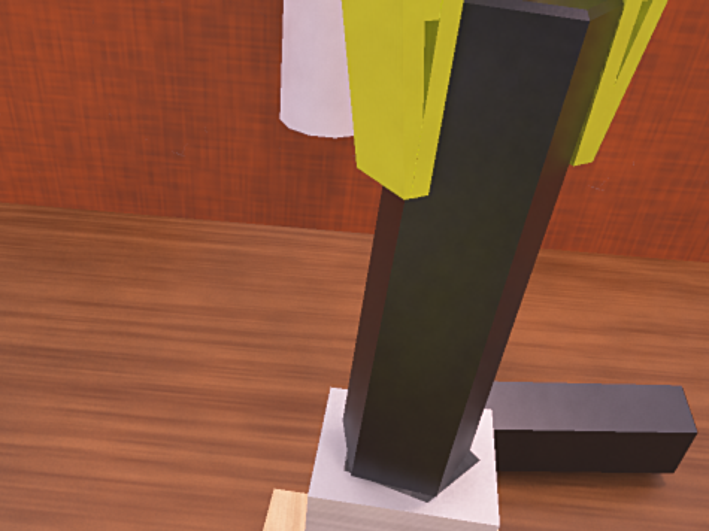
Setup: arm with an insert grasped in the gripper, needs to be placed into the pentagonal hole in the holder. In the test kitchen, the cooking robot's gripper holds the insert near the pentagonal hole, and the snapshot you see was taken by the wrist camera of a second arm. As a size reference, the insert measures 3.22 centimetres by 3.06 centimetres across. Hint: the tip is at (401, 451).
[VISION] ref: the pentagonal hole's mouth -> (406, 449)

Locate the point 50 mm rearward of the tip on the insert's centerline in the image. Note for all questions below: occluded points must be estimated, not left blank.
(449, 265)
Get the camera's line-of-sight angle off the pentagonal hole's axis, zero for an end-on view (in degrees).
48°
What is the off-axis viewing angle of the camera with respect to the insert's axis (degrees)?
49°
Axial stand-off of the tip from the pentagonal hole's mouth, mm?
1 mm
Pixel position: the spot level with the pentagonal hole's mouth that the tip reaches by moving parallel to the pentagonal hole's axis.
(401, 453)
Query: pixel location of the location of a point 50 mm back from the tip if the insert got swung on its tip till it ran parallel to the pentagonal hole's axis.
(440, 264)
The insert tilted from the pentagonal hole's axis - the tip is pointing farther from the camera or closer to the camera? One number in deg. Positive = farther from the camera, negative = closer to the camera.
-1
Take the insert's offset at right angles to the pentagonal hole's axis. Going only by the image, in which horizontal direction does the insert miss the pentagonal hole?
Leftward
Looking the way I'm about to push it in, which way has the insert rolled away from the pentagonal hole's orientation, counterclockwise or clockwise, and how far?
Counterclockwise, 12°.
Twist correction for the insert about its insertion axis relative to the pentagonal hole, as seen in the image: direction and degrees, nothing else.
clockwise 12°
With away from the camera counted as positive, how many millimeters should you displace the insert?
2 mm
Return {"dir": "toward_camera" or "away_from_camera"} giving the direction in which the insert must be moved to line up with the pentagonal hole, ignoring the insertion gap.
{"dir": "away_from_camera"}
